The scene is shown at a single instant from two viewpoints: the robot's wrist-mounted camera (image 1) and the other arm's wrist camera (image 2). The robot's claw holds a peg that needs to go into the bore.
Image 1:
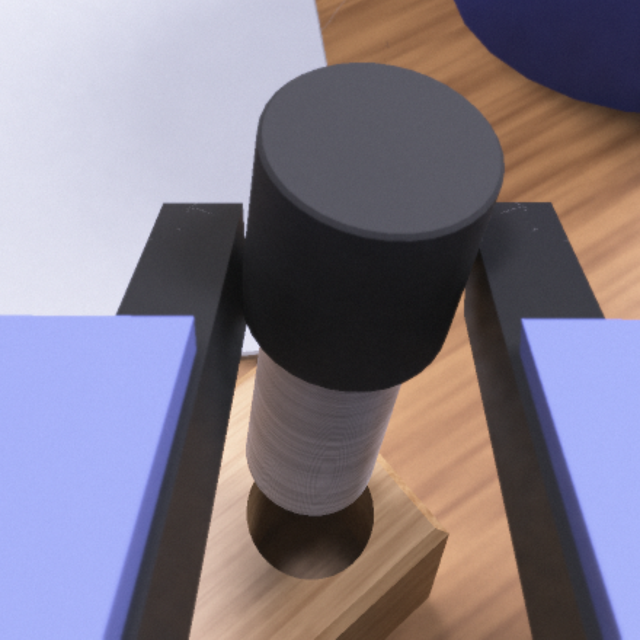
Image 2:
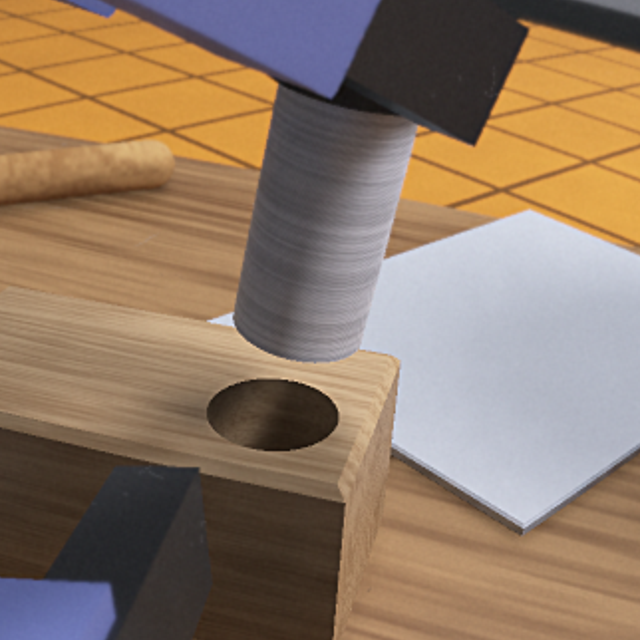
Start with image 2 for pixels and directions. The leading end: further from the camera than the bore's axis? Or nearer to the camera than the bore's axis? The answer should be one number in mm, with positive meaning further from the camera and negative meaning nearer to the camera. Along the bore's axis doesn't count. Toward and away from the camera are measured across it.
2.3

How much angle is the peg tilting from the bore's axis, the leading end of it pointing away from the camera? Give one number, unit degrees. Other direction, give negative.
2

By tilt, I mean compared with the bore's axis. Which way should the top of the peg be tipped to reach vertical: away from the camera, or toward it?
away

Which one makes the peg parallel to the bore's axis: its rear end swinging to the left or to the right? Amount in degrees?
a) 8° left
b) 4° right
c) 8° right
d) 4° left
a

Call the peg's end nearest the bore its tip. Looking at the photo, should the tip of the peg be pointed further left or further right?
It should be pointed further right.

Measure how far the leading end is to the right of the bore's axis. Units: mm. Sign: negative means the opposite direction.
3.1

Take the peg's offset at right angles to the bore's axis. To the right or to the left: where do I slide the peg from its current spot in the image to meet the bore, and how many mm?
To the left, 3.1 mm
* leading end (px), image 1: (310, 450)
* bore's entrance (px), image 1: (310, 510)
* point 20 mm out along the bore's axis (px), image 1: (310, 460)
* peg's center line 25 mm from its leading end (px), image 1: (330, 359)
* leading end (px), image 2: (297, 326)
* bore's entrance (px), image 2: (272, 413)
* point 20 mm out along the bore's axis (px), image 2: (278, 296)
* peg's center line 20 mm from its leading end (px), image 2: (325, 205)
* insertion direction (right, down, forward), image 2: [-0.08, 0.87, 0.48]
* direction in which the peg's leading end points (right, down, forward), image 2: [-0.22, 0.84, 0.50]
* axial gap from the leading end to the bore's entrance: 14.1 mm
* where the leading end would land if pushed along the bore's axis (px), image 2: (293, 405)
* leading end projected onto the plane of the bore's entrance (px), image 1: (309, 485)

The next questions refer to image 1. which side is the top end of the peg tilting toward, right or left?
right

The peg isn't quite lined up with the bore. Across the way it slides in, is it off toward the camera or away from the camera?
away

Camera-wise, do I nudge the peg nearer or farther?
nearer

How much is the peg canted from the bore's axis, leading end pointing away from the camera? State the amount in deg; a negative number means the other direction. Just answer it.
-5

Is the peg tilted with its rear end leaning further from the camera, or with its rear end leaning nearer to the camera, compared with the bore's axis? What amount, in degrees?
5° further
